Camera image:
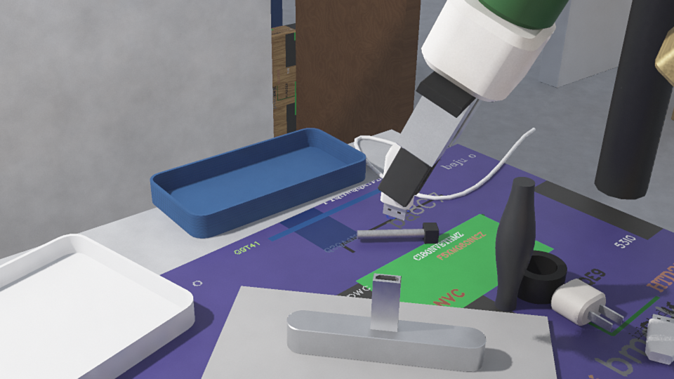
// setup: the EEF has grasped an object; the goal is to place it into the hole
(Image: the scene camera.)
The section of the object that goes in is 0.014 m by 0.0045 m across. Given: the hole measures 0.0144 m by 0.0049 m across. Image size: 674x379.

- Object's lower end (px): (394, 215)
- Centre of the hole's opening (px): (387, 277)
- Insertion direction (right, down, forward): [-0.02, 0.88, 0.48]
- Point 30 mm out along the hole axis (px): (389, 236)
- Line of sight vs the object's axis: 57 degrees
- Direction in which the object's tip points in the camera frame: [-0.07, 0.85, 0.52]
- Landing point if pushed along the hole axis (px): (391, 278)
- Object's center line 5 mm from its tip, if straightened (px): (395, 208)

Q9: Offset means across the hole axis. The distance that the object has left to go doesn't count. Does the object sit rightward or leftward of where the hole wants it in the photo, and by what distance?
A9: Rightward, 2.4 mm

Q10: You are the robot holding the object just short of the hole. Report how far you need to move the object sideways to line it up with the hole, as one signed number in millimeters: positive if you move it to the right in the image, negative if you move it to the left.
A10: -2.4 mm

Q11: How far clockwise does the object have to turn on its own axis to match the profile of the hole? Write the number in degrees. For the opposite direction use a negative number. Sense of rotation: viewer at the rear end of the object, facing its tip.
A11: -19

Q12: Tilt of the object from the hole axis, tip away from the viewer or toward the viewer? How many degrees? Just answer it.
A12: Away, 3 degrees

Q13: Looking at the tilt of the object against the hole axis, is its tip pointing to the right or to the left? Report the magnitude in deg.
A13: Left, 3 degrees
